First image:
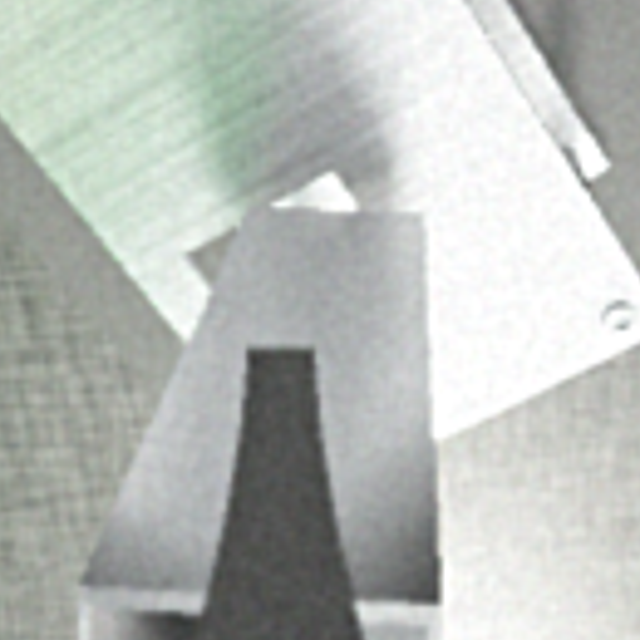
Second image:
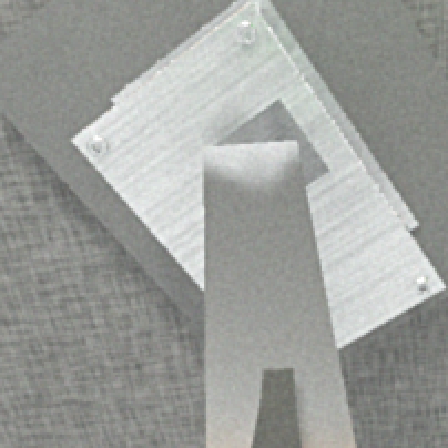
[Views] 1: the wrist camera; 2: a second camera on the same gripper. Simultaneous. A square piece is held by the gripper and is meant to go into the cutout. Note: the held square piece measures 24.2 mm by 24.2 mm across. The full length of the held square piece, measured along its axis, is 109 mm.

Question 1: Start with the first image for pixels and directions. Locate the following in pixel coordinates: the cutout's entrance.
(303, 278)

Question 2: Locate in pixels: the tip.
(335, 292)

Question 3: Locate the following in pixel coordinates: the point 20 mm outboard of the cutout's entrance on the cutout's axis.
(304, 361)

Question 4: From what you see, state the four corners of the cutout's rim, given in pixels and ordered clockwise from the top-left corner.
(180, 255), (331, 172), (423, 300), (277, 376)

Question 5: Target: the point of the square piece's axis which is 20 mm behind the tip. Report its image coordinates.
(327, 338)

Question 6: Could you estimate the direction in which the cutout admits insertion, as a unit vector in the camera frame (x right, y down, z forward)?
[-0.01, -0.47, 0.88]

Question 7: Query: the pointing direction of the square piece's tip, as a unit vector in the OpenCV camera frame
[0.07, -0.20, 0.98]

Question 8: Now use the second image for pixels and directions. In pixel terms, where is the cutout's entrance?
(268, 161)

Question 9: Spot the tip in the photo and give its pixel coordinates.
(252, 180)

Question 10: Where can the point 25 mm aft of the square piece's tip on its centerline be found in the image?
(258, 241)

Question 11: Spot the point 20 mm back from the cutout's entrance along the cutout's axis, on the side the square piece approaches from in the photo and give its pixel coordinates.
(267, 187)

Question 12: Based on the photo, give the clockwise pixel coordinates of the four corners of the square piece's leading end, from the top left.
(206, 148), (293, 141), (294, 209), (215, 215)

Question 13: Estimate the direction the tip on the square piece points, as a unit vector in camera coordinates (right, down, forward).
[-0.10, -0.70, 0.71]

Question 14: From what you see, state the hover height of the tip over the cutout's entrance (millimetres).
7

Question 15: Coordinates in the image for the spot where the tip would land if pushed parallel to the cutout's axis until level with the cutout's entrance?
(253, 171)

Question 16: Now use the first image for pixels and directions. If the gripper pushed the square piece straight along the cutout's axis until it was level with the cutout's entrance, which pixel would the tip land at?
(333, 263)

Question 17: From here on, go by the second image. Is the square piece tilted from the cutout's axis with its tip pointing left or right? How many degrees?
7° left

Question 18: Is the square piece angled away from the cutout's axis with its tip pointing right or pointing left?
left

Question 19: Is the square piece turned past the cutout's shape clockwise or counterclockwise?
clockwise

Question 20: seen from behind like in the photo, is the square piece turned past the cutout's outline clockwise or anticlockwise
clockwise

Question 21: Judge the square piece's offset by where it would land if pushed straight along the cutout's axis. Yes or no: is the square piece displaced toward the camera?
No

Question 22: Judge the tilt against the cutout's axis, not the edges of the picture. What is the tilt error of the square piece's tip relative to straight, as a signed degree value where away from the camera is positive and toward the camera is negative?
-16°

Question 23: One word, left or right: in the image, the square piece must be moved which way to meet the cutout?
right

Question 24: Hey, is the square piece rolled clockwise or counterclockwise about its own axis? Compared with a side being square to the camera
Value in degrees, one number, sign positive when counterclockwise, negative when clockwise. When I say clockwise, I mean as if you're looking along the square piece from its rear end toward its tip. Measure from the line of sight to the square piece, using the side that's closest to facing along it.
-1

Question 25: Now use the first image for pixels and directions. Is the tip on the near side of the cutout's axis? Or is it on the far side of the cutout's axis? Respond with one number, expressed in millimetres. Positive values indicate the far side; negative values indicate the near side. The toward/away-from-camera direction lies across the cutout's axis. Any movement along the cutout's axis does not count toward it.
-2

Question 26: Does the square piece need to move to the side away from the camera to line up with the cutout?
Yes
